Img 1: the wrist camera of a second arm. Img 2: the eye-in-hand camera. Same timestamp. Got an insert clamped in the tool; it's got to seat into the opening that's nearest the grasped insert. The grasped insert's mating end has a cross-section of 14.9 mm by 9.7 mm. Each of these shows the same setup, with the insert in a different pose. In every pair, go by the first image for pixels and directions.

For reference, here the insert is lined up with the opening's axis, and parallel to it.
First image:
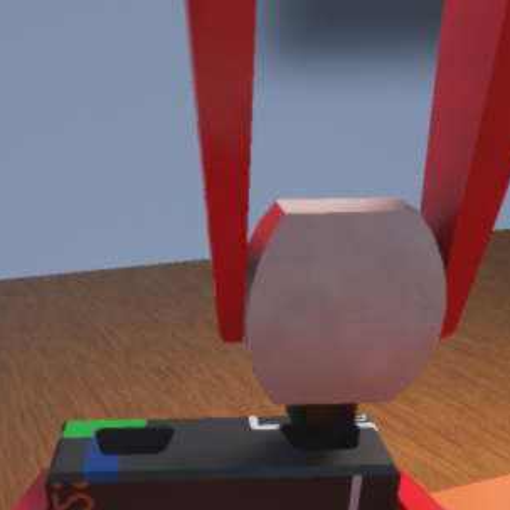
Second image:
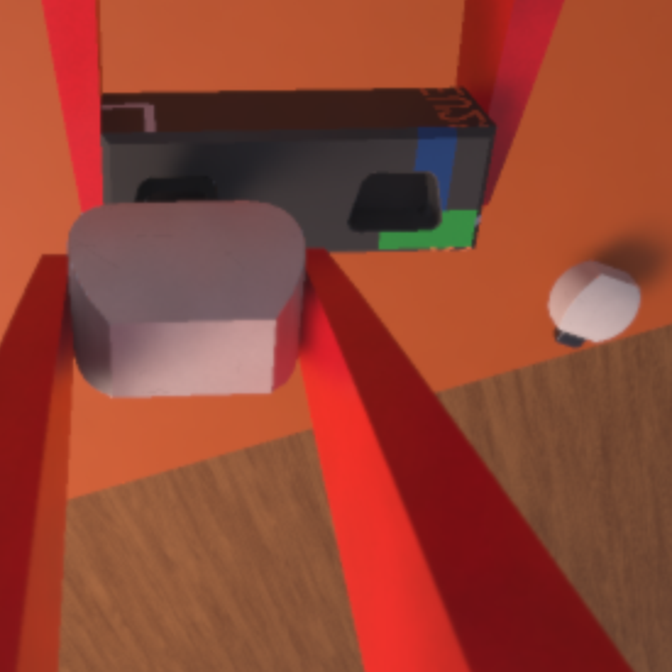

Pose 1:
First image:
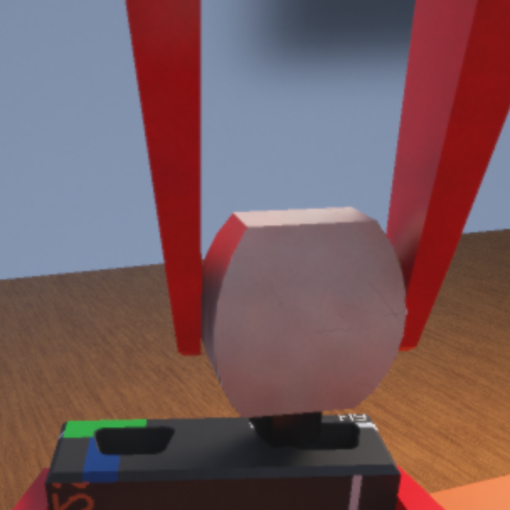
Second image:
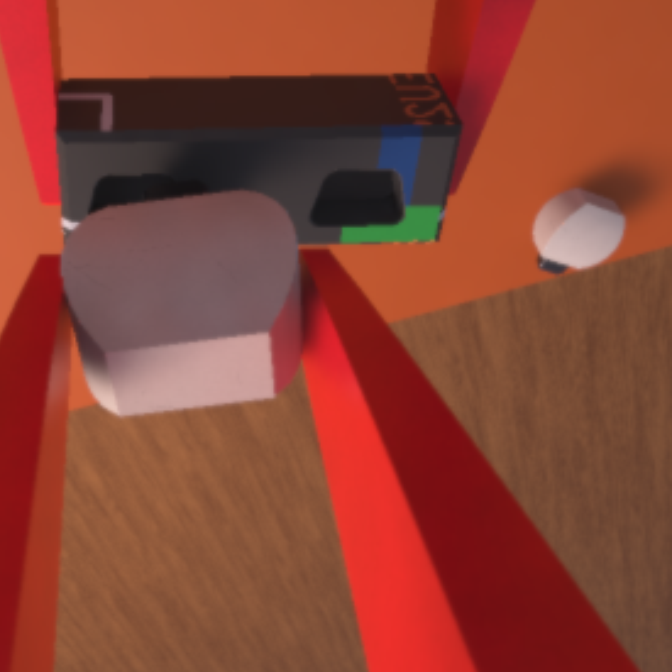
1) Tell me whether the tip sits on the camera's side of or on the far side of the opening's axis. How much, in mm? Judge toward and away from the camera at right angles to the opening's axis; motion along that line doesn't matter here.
2 mm to the camera's side
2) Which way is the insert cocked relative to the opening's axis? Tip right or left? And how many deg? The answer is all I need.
0°
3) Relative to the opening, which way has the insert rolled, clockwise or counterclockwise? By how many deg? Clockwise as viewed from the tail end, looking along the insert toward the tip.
7° counterclockwise
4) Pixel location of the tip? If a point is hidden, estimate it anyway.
(288, 436)
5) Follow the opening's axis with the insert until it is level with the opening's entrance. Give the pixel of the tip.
(287, 437)

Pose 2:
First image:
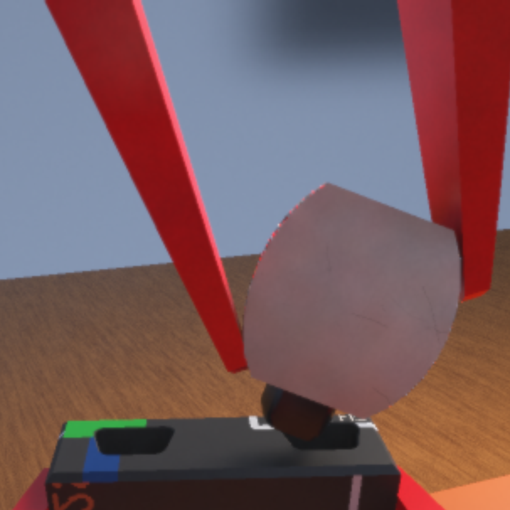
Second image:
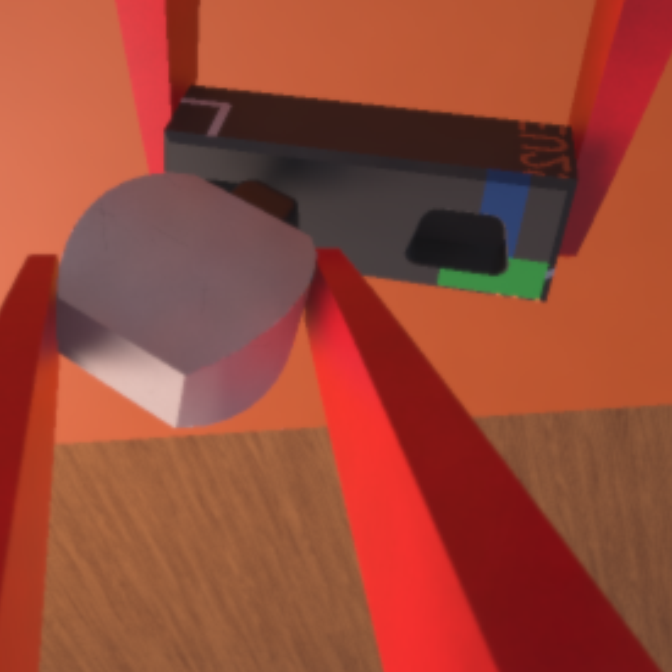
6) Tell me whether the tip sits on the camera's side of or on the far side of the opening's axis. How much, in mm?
6 mm to the camera's side
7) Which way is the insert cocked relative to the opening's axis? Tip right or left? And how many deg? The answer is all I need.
18° left
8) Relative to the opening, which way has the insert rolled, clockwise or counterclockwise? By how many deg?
10° clockwise
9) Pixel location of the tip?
(290, 428)
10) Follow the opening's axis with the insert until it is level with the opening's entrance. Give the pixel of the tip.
(288, 448)

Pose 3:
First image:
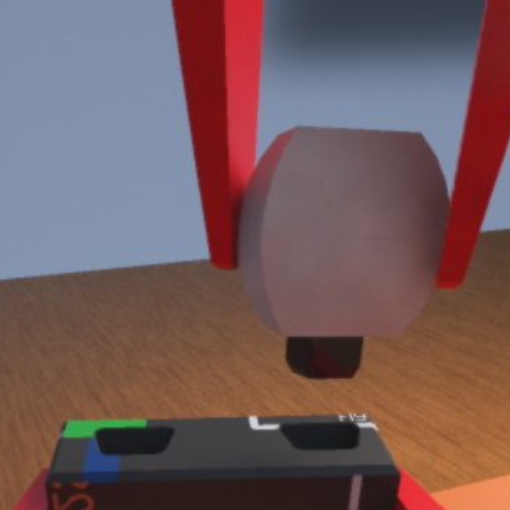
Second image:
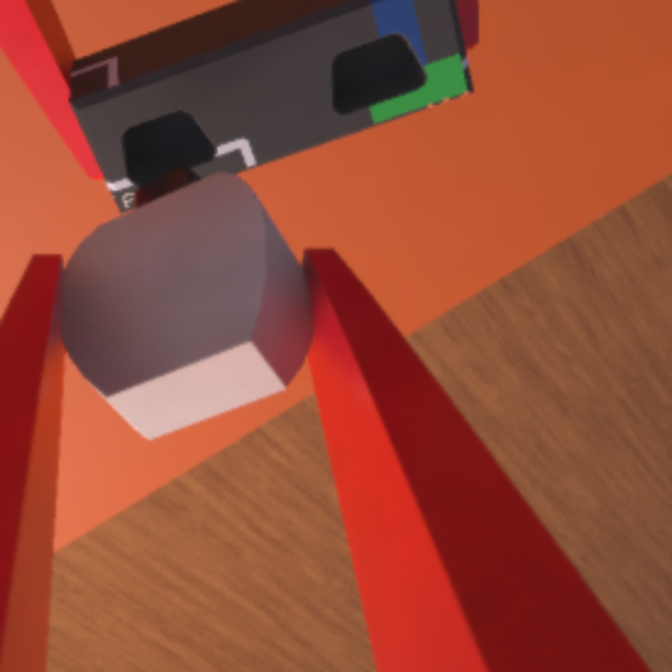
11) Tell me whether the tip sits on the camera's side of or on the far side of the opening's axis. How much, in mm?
2 mm to the far side
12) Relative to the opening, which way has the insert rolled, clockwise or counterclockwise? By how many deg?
8° counterclockwise
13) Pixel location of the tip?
(325, 375)
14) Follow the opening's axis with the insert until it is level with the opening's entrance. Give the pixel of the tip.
(320, 431)
